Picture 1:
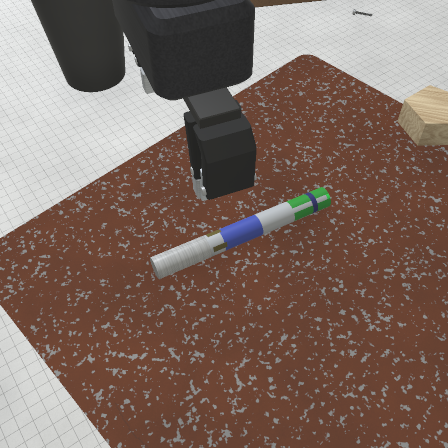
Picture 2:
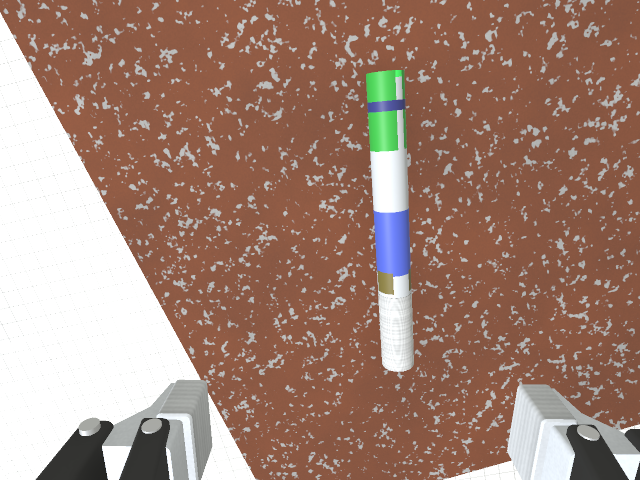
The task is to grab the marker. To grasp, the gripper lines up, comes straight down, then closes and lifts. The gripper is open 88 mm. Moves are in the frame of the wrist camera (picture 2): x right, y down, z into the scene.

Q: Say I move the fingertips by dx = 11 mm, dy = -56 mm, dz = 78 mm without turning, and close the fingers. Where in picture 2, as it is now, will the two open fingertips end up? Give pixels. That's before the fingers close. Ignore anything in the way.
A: (276, 230) and (461, 231)

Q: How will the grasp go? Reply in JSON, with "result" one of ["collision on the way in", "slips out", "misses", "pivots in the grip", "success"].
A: {"result": "success"}

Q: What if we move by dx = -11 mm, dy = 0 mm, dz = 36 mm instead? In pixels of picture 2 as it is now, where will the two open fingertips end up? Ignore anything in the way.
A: (205, 375) and (438, 378)

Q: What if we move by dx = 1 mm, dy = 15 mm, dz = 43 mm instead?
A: (239, 408) and (463, 411)
